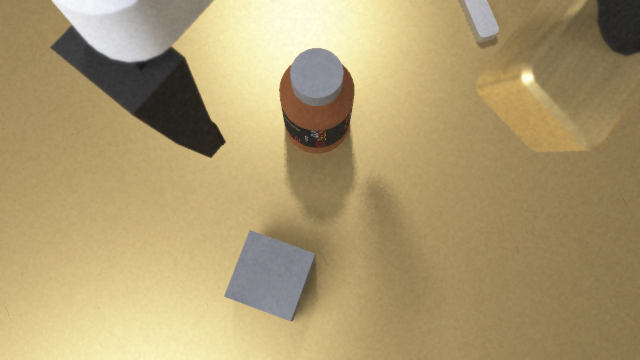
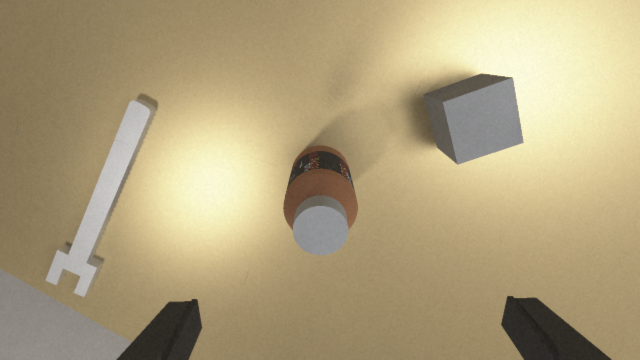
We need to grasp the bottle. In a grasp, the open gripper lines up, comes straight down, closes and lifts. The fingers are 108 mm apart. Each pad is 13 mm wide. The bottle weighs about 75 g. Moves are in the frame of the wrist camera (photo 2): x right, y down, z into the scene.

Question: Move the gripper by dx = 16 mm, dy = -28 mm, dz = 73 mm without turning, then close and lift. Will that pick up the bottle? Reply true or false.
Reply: true
